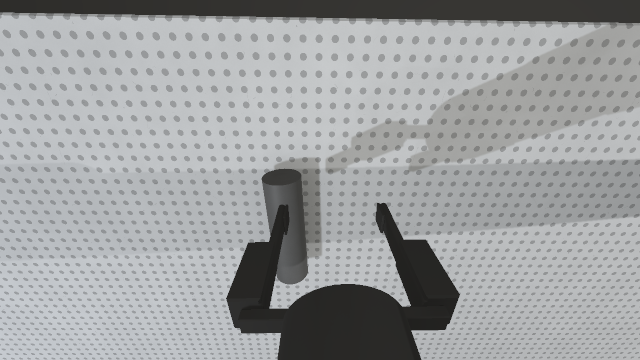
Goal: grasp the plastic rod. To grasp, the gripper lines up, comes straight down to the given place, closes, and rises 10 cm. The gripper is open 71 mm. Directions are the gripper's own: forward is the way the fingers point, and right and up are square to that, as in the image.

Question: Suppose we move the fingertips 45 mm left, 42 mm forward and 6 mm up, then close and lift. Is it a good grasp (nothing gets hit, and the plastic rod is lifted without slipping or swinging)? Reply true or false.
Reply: true
